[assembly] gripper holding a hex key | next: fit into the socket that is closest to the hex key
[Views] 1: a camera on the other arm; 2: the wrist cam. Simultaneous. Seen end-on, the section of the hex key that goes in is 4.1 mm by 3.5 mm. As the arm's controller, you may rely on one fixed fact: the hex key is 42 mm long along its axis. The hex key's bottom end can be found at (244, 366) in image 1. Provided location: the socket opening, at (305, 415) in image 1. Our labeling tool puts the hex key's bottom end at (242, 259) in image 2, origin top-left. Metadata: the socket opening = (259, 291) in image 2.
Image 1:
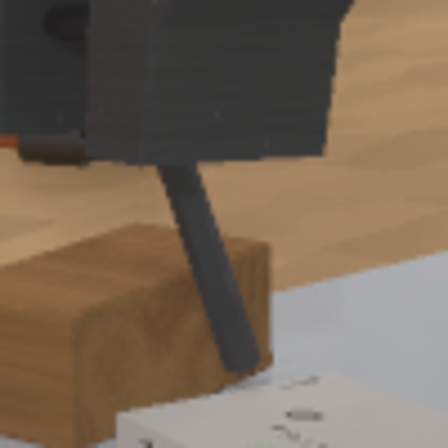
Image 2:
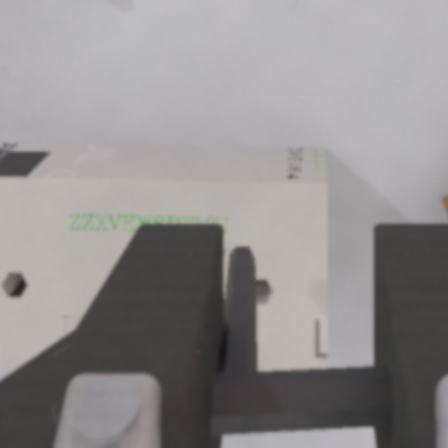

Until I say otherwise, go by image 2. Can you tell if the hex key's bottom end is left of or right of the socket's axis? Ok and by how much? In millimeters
3.6 mm left

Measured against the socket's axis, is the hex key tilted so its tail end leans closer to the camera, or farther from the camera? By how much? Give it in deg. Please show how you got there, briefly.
If it were straight, the hex key would be seen about 32° from end-on
It's seen about 15° from end-on
Its tail end leans 32 - 15 = 17° closer to the camera, so its tip points farther from the camera
So: 17° closer

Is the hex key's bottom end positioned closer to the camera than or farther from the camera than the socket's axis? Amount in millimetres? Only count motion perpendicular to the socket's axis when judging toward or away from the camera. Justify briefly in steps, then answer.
Image 2: tip at (242, 259), socket at (259, 291)
Image 1: tip at (244, 366), socket at (305, 415)
Let g be the gap along the axis, d the offset away from image 2's camera, and s the offset to the right in image 2
s ≈ -3.6 mm
In image 2 it looks -3.5 mm out along the axis: 0.56 g + 0.83 d + 0.02 s = -3.5
In image 1 it looks 4.9 mm out along the axis: 0.95 g + 0.15 d + 0.27 s = 4.9
Solving: g = 7.6 mm, d = -9.3 mm
So: 9.3 mm closer

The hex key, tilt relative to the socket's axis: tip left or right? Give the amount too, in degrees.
3° left
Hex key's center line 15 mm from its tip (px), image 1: (201, 238)
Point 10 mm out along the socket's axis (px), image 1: (305, 328)
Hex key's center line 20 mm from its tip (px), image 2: (239, 312)
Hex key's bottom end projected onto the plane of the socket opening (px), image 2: (248, 229)
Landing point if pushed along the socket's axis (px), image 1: (244, 435)

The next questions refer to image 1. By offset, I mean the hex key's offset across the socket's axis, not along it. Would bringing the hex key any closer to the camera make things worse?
Yes

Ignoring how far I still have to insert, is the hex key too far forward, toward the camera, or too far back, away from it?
It's too far forward.
